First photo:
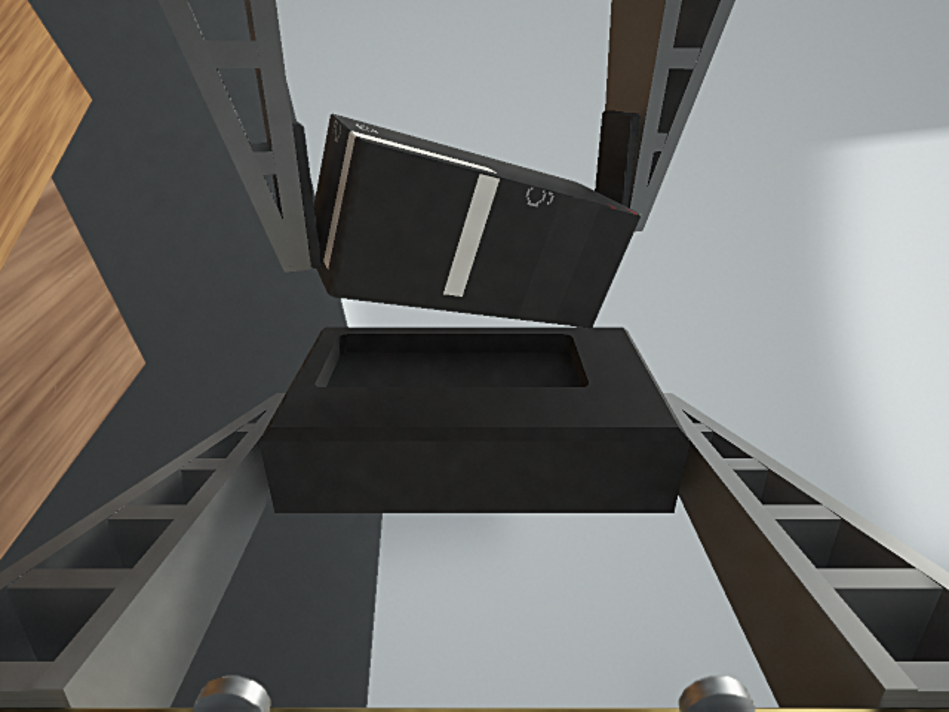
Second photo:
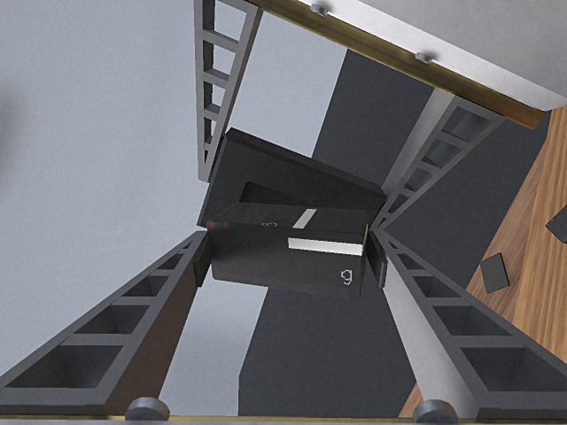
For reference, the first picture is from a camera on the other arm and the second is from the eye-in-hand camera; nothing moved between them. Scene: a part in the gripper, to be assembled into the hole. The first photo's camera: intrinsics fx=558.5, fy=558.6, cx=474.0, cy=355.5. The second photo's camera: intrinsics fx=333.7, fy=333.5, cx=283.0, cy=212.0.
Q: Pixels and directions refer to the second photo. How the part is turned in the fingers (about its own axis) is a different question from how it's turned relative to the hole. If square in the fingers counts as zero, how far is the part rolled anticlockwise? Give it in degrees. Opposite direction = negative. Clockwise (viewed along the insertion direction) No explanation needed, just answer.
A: 1

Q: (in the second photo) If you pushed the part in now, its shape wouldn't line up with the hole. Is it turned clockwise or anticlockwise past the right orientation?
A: It's turned anticlockwise past it.

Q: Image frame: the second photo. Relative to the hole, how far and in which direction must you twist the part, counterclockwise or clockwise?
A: Twist it 24° clockwise.

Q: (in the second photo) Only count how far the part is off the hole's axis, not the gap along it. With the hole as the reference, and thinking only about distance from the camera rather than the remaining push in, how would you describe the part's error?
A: Closer to the camera than the target

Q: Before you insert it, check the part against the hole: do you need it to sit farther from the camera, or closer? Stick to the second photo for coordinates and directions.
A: Farther

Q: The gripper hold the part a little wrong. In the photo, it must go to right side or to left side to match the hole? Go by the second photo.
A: Left side

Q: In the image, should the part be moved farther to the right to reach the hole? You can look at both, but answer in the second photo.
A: No

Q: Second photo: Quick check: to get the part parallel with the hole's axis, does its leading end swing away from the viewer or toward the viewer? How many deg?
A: Toward, 6 degrees

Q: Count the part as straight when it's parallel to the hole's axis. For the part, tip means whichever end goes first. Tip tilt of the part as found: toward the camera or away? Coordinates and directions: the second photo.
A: As found, the tip is tilted 6° away from the camera.

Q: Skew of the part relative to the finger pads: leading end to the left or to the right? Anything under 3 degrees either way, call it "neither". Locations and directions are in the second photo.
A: Right

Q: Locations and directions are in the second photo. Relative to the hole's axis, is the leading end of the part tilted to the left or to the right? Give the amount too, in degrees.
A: Right, 17 degrees

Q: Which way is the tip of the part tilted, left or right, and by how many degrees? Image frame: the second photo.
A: Right, 17 degrees
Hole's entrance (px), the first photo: [453, 358]
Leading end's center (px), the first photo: [455, 288]
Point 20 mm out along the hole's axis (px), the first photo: [451, 254]
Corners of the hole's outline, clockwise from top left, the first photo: [339, 334], [571, 334], [590, 387], [313, 387]
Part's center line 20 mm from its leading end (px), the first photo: [492, 169]
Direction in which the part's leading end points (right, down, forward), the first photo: [-0.30, 0.86, 0.41]
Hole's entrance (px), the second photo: [294, 225]
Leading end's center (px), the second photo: [298, 233]
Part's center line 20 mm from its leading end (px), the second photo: [280, 258]
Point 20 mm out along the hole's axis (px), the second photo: [296, 250]
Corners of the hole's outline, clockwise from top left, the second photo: [246, 180], [361, 222], [338, 265], [229, 227]
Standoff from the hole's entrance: 15.5 mm
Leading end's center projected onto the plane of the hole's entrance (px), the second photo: [297, 215]
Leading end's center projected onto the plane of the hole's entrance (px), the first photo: [456, 369]
